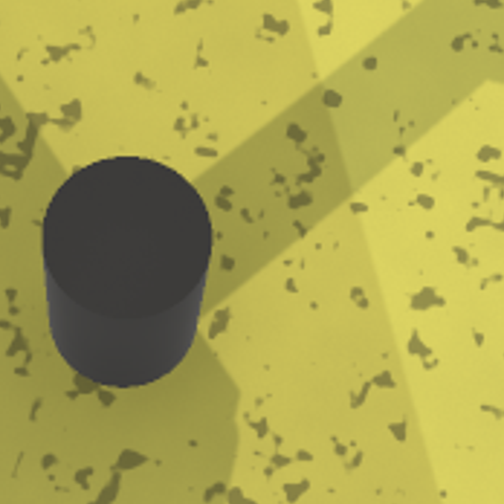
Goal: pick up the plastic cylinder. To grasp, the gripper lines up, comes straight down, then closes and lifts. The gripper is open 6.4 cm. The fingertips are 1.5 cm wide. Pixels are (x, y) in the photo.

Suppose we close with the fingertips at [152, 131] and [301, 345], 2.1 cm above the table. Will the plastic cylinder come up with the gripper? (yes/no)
no
